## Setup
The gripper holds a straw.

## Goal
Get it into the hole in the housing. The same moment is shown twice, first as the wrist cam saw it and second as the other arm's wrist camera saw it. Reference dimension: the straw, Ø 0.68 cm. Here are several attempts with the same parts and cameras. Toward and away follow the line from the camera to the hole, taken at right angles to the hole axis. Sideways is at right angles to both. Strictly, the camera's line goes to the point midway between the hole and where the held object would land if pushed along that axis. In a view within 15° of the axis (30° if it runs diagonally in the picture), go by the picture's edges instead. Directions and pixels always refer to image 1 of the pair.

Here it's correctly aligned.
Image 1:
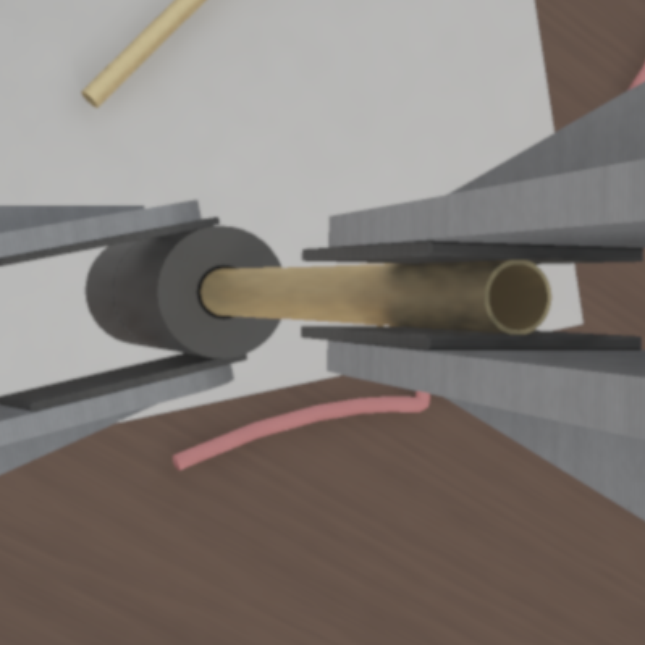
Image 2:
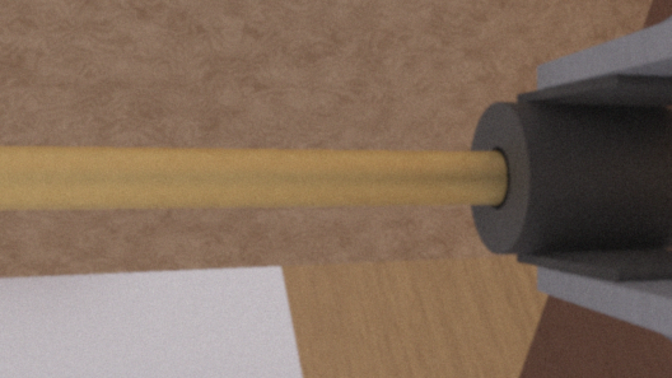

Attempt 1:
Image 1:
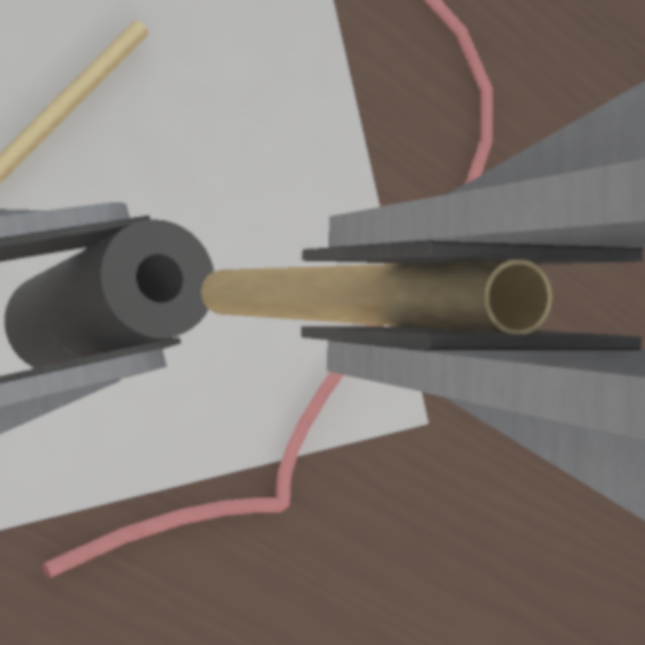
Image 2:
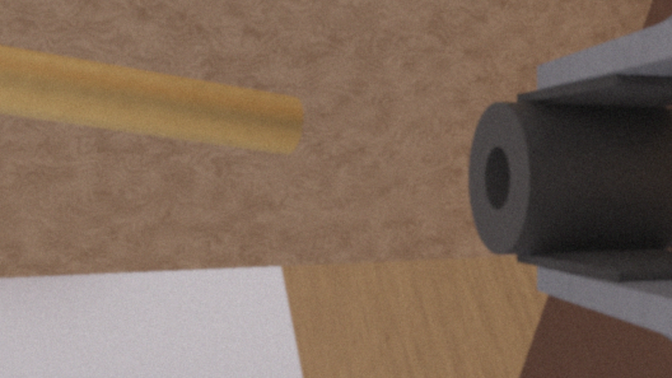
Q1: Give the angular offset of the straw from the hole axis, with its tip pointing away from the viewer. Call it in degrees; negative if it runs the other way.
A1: 11

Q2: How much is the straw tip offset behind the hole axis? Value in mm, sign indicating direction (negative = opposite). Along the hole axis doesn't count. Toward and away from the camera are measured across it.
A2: -2.9

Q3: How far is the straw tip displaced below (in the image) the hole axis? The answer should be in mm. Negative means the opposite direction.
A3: 5.7

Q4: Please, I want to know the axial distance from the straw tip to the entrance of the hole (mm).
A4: 26.8

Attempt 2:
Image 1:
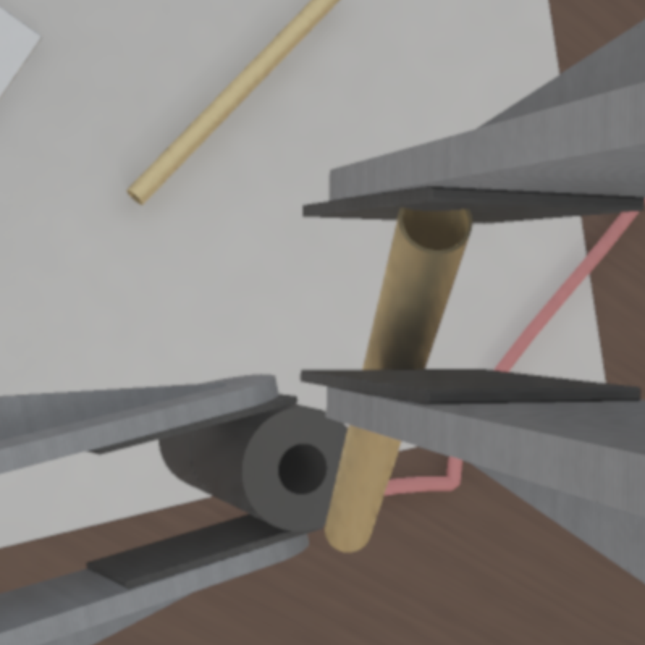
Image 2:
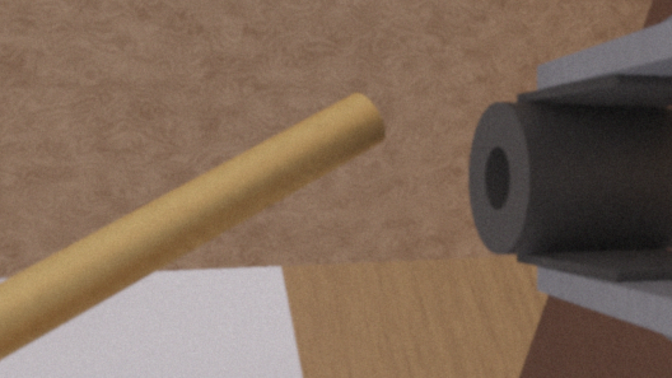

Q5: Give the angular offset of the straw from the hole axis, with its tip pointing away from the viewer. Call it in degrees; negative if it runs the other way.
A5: 24

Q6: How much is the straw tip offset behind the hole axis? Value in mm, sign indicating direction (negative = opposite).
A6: 4.0

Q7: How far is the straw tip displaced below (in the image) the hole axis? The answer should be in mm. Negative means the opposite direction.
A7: 6.1

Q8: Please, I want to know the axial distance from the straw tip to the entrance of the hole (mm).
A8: 17.1

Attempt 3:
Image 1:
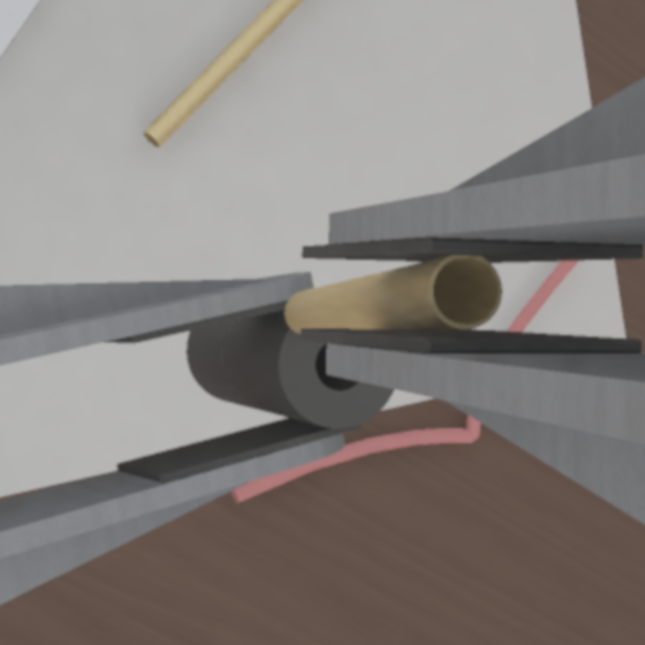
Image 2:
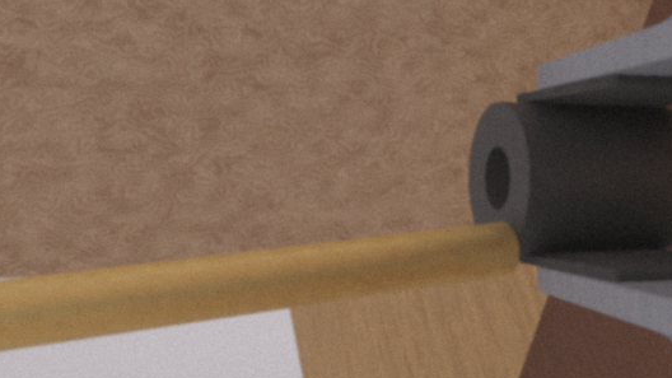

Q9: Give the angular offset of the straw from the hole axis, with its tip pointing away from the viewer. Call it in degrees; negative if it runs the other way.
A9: 11

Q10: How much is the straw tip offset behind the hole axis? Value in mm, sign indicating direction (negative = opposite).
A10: -6.4

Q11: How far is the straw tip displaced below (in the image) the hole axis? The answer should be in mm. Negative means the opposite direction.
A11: -7.3

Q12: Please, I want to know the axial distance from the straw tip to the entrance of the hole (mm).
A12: 0.8
